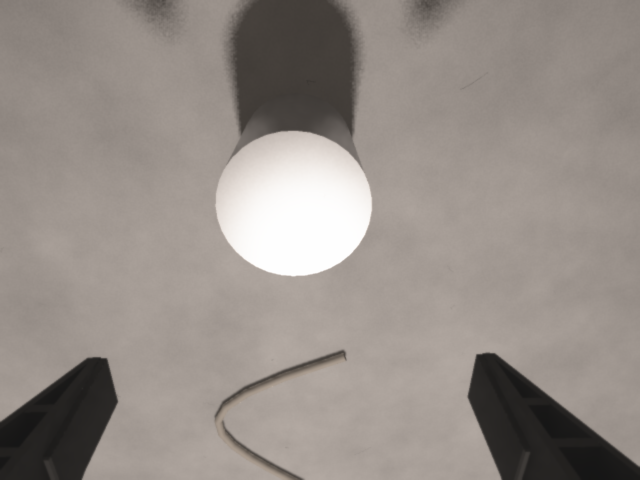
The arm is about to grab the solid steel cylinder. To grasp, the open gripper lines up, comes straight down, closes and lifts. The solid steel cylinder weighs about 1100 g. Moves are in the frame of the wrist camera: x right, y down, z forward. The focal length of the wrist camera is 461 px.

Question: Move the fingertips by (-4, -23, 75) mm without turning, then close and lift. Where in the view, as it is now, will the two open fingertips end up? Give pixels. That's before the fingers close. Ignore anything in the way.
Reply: (189, 262) and (399, 260)

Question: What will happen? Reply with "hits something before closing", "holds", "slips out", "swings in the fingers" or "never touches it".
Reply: slips out
